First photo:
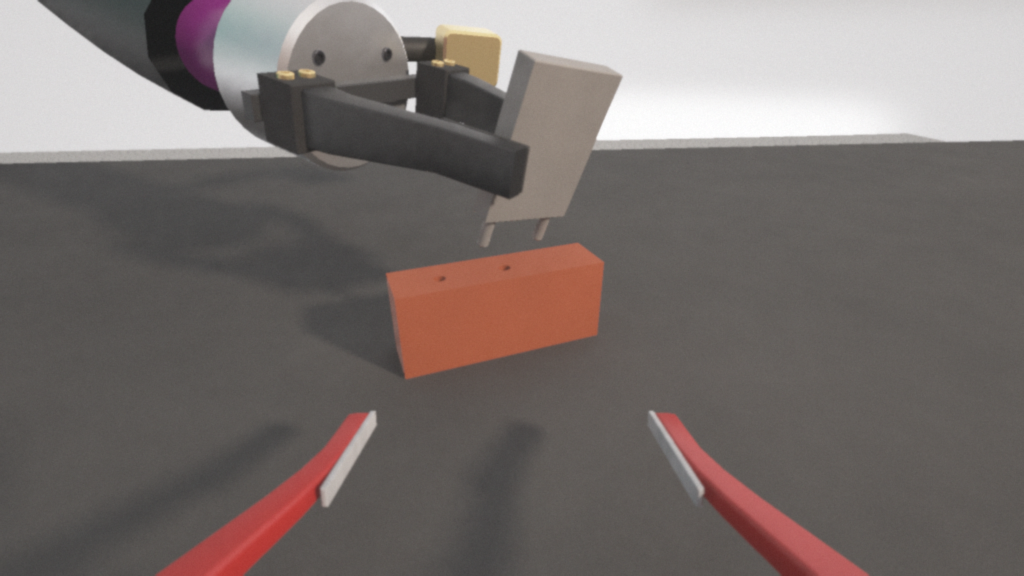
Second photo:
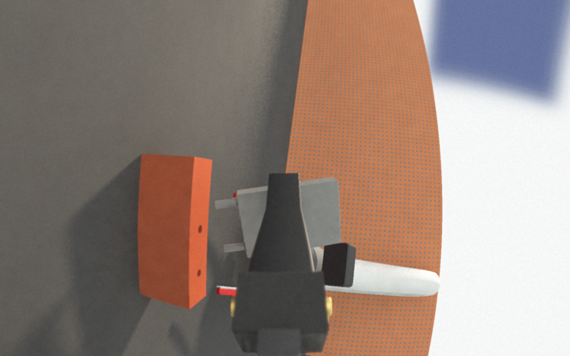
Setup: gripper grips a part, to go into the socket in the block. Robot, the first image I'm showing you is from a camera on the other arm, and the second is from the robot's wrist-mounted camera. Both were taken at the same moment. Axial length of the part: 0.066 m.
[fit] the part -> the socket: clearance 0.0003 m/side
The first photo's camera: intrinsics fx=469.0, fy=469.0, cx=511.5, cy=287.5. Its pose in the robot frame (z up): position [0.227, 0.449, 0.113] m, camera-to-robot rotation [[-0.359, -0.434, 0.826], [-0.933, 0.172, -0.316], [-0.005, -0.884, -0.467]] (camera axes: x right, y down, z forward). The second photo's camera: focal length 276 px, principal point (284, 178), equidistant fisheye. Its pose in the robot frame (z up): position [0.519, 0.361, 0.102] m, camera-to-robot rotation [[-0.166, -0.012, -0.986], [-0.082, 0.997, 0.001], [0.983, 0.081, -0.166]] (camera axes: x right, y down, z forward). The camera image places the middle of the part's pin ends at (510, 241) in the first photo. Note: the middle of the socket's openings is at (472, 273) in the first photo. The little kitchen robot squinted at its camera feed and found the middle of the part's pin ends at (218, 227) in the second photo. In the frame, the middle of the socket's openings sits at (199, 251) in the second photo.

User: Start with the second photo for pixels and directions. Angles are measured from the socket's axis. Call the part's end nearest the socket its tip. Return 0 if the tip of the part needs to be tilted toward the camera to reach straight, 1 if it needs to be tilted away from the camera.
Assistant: 1
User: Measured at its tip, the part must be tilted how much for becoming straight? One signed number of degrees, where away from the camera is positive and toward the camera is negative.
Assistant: +12°
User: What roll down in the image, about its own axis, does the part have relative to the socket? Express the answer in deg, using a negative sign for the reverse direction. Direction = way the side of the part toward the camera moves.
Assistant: 14
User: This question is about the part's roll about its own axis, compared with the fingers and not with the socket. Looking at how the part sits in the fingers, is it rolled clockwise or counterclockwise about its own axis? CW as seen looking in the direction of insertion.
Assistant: clockwise
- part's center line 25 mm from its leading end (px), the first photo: (531, 183)
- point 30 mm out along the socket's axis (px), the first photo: (469, 196)
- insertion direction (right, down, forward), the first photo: [0.00, 0.88, 0.47]
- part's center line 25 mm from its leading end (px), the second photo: (264, 221)
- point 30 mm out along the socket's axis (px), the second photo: (250, 260)
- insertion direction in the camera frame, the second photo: [-0.98, -0.08, 0.17]
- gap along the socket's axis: 11 mm
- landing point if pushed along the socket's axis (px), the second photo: (200, 225)
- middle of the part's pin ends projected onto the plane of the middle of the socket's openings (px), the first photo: (510, 267)
